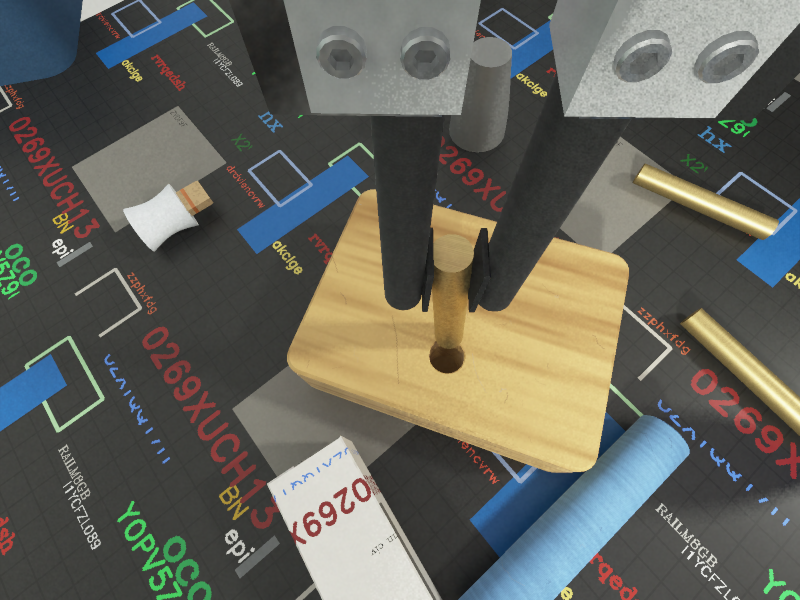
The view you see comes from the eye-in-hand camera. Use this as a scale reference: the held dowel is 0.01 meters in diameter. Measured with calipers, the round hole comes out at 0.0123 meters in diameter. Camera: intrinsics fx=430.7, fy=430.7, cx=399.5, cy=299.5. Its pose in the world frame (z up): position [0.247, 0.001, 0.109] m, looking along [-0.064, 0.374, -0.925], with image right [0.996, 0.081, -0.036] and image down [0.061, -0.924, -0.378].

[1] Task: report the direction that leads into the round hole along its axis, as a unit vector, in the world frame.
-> [0.00, 0.00, -1.00]

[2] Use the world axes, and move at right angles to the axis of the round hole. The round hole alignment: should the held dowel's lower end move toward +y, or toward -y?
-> -y

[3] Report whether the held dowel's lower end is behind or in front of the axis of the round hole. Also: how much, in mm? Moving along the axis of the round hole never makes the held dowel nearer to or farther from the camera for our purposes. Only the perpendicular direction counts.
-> 7.3 mm behind

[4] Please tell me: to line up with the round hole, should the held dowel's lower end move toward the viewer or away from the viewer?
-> Toward

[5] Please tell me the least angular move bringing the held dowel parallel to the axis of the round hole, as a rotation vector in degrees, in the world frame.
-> [0, 3, 0]

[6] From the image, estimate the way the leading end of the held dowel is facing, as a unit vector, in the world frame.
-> [0.06, -0.01, -1.00]

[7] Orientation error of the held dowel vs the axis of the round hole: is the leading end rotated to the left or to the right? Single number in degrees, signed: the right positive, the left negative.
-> 3

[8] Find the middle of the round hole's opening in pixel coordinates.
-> (446, 355)

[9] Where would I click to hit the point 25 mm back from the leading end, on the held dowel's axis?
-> (449, 309)

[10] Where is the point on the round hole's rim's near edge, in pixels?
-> (442, 372)

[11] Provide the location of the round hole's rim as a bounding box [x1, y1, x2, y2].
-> [429, 339, 464, 373]

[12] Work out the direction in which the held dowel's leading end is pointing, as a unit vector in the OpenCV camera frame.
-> [0.09, 0.39, 0.92]

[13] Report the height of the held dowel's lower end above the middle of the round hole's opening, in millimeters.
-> 0.4

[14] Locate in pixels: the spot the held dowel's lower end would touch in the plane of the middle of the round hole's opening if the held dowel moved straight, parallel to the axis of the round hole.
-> (448, 335)

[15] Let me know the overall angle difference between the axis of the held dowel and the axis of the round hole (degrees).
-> 3
